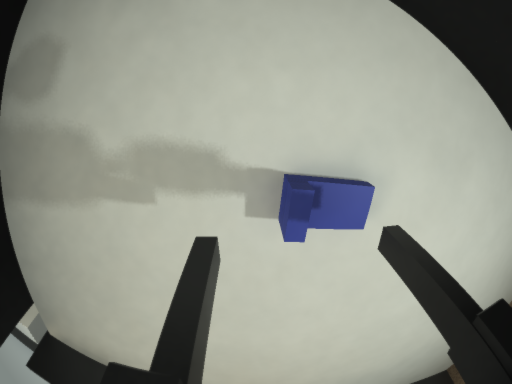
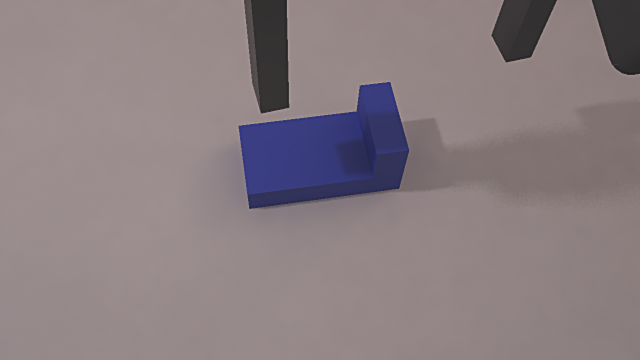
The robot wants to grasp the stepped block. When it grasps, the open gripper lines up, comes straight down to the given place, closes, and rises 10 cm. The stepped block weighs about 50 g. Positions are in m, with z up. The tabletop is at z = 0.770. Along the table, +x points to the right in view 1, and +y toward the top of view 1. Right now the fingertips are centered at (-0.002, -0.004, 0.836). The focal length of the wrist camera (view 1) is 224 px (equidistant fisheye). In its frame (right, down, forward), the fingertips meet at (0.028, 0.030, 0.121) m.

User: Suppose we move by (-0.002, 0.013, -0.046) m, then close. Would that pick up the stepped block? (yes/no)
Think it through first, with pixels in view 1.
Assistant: Open fingertips: (223, 196) and (351, 192)
Their height above the table: 0.020 m
Way in: clear.
The fingers overlap it by 0.016 m from their tips.
Width at the pads: 0.015 m
Once gripped, the pads press on it head-on.
Weight: about 50 g
Center of mass: (320, 205), 0.025 m horizontally from the middle of where it's gripped
The pads can hold that.
Answer: yes

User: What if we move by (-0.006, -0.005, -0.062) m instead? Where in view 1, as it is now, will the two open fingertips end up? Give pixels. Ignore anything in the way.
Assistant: (221, 209) and (336, 205)

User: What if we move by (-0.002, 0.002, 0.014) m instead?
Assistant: (212, 260) and (390, 247)

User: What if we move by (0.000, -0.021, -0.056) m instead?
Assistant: (229, 230) and (343, 225)

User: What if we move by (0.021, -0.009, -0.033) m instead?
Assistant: (255, 231) and (379, 223)

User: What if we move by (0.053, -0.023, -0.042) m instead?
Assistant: (297, 240) and (399, 230)

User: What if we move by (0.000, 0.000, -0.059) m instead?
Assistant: (228, 205) and (345, 201)

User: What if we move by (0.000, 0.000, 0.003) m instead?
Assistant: (218, 251) and (382, 239)
